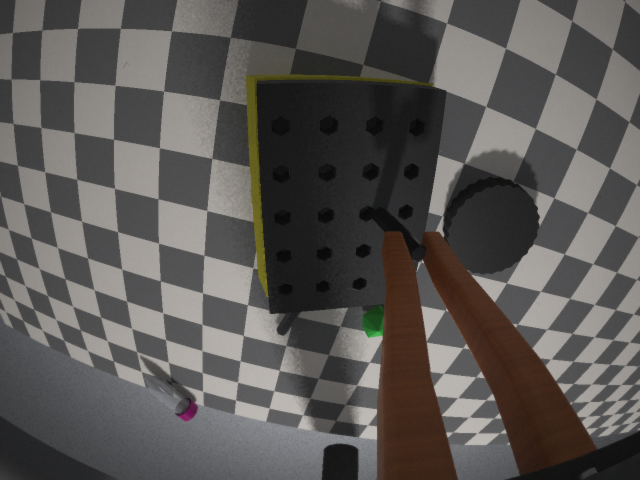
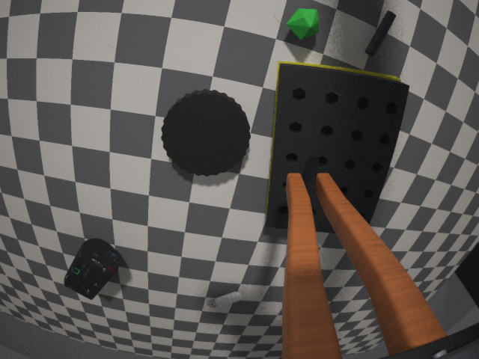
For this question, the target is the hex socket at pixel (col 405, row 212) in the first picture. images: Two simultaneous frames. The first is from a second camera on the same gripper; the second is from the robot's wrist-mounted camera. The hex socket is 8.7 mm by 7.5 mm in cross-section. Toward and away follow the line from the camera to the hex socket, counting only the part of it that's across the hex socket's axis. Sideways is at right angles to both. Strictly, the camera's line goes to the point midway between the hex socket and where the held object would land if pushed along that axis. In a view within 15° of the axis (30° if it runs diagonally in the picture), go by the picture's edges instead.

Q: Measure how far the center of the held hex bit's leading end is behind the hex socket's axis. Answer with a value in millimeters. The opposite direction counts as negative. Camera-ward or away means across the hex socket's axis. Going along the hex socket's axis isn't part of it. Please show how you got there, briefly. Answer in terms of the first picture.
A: The first picture: tip at [379, 214], hex socket at [405, 212]
The second picture: tip at [313, 161], hex socket at [291, 158]
Let g be the gap along the axis, d the offset away from the first picture's camera, and s the offset to the right in the first picture
s ≈ -11.6 mm
In the first picture it looks -7.6 mm out along the axis: 0.58 g + 0.82 d + 0.05 s = -7.6
In the second picture it looks 2.4 mm out along the axis: 0.44 g - 0.79 d + 0.44 s = 2.4
Solving: g = 0.7 mm, d = -9.1 mm
=> -9.1
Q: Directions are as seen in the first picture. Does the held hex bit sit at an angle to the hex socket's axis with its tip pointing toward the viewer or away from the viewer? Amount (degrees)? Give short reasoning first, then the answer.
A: If it were straight, the held hex bit would be seen about 33° from end-on
It's seen about 39° from end-on
Its tail end leans 39 - 33 = 6° away from the viewer, so its tip points toward the viewer
=> Toward, 6 degrees
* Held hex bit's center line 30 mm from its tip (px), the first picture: [410, 245]
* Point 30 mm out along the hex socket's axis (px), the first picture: [430, 243]
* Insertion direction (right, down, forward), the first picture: [-0.15, -0.52, 0.84]
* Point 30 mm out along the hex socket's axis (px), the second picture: [292, 181]
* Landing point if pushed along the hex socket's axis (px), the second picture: [313, 160]
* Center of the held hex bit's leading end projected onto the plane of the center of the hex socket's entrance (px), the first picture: [378, 213]
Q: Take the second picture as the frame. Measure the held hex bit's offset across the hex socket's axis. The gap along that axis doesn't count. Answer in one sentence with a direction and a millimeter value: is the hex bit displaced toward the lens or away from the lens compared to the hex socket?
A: It is displaced 3.7 mm away from the lens.
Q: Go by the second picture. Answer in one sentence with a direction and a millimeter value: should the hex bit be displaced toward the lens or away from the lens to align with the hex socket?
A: It should be displaced 3.7 mm toward the lens.
